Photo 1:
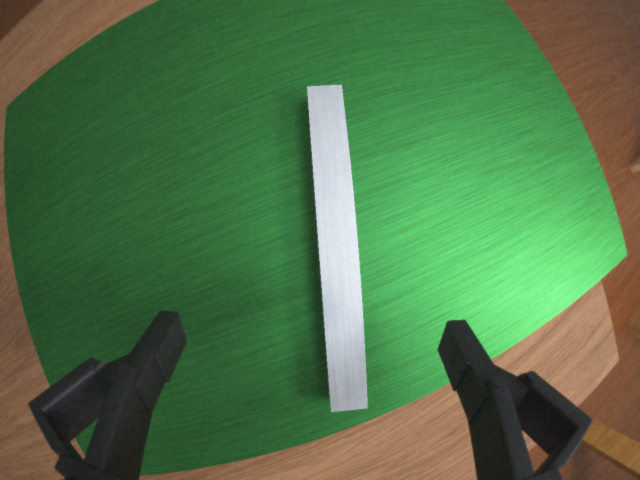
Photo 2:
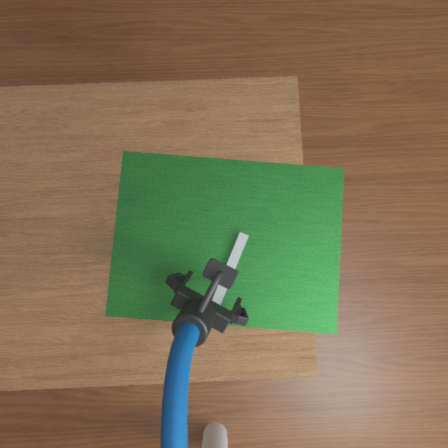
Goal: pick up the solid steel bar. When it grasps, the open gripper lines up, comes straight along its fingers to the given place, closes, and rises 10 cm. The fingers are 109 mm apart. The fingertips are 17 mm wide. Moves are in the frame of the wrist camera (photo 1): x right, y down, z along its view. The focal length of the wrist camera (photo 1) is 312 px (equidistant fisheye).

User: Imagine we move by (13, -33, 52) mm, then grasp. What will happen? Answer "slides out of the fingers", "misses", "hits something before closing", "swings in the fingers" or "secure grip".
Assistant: secure grip
